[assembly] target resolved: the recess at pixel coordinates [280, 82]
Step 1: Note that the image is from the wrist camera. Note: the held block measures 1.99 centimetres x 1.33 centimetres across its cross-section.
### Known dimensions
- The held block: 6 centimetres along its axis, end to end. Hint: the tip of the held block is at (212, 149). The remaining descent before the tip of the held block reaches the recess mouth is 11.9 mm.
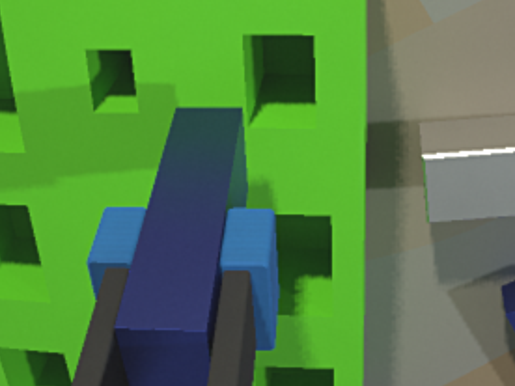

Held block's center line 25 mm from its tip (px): (197, 227)
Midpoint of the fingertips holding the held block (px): (193, 252)
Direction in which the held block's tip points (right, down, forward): [0.00, -0.53, 0.85]
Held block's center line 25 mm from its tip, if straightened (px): (188, 217)
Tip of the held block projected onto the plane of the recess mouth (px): (222, 122)
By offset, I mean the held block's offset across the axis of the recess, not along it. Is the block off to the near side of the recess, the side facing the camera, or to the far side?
far
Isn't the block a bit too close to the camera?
No
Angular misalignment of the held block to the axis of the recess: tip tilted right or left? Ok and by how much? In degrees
4° left
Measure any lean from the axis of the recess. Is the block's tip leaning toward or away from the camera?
It's leaning toward the camera.
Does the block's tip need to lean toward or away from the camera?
It needs to lean away from the camera.
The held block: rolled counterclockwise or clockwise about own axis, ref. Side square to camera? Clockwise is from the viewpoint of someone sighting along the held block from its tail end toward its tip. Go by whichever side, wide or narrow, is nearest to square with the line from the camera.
Counterclockwise
